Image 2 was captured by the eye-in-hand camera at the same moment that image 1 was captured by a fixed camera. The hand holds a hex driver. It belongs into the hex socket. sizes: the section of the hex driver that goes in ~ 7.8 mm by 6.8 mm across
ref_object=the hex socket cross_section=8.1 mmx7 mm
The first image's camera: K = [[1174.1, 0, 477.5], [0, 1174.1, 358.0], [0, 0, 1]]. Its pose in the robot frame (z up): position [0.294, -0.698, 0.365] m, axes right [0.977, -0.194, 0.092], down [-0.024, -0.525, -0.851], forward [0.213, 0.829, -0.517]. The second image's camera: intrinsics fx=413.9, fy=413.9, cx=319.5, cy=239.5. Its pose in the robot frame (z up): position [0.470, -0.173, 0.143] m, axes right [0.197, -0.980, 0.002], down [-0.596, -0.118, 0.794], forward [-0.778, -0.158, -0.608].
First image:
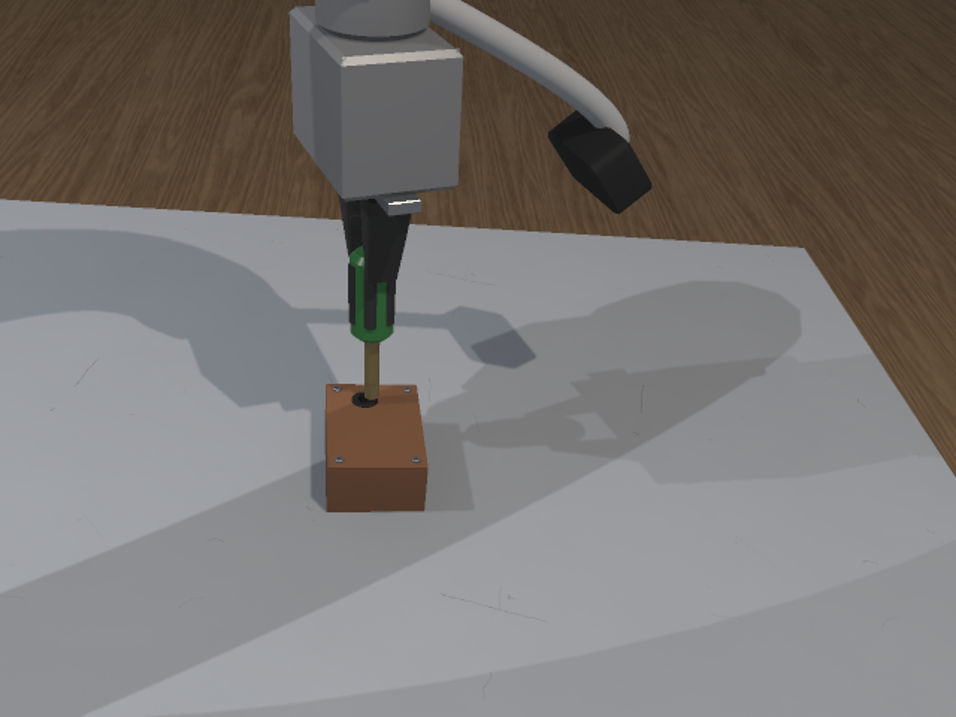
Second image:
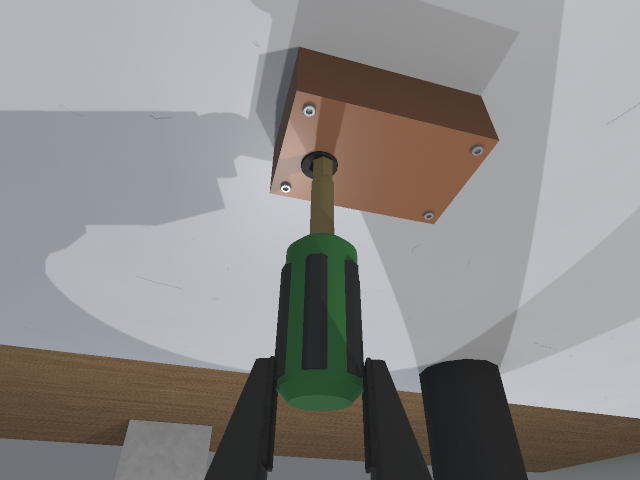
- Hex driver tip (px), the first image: (371, 396)
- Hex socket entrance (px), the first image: (364, 398)
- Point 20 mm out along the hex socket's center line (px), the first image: (366, 365)
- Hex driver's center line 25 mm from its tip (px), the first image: (371, 355)
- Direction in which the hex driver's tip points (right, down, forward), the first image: [-0.05, 0.85, 0.52]
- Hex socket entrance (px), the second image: (319, 167)
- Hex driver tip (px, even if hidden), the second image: (322, 163)
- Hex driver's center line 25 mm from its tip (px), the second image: (322, 217)
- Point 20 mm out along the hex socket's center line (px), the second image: (319, 207)
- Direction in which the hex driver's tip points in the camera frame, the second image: [0.01, -0.82, 0.58]
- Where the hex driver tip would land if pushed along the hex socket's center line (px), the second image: (322, 160)
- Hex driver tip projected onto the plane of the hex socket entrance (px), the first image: (371, 399)
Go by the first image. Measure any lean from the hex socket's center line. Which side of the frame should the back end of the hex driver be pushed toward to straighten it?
Right
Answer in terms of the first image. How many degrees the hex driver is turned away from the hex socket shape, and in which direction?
15.4° counterclockwise
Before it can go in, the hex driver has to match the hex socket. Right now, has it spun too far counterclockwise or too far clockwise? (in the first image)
counterclockwise
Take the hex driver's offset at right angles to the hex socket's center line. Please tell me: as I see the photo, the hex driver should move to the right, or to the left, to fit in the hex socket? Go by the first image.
To the left
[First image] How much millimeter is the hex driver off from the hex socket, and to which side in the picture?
3.5 mm to the right
